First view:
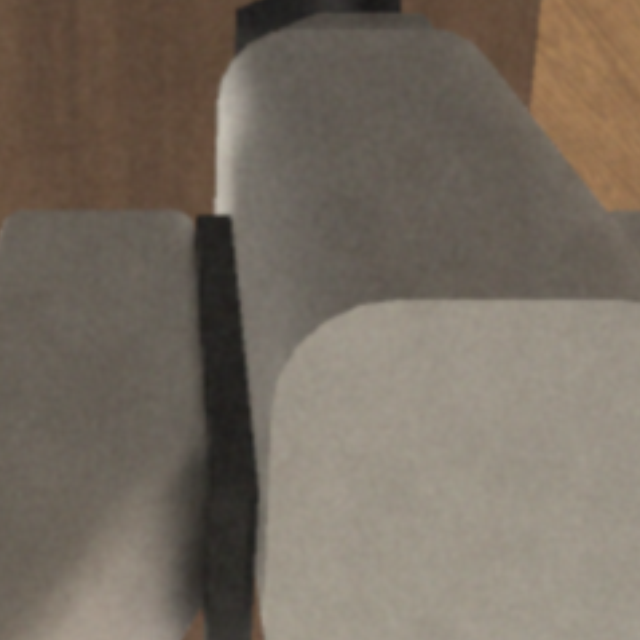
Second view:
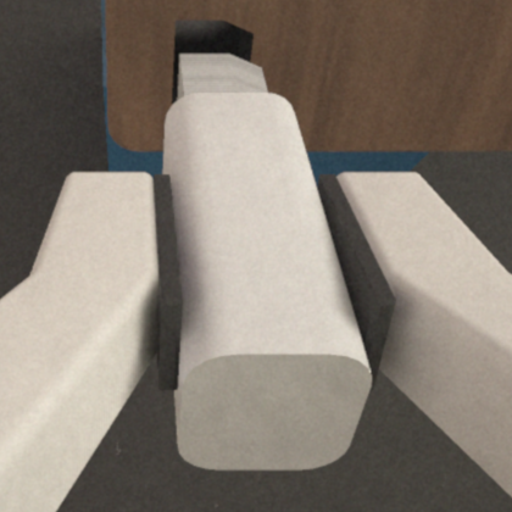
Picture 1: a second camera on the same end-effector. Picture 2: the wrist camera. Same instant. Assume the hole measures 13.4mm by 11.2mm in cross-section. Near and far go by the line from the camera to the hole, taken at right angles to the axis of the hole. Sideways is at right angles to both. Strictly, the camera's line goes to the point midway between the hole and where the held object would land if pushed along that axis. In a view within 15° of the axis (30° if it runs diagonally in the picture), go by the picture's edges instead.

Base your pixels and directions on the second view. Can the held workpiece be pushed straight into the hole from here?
Yes. It's lined up and straight, so push it straight in.
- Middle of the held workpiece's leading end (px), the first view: (329, 115)
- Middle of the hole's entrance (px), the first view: (315, 77)
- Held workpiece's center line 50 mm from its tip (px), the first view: (476, 495)
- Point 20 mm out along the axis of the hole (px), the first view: (349, 166)
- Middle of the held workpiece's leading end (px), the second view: (217, 97)
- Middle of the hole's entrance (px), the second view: (211, 63)
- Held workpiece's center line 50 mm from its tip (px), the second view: (267, 399)
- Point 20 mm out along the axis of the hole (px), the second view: (224, 142)
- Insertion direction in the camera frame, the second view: [0.00, -0.68, 0.73]
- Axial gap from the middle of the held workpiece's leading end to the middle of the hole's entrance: 9.3 mm
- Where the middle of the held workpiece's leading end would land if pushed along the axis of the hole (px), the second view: (211, 63)
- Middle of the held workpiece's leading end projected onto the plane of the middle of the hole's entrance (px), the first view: (315, 78)
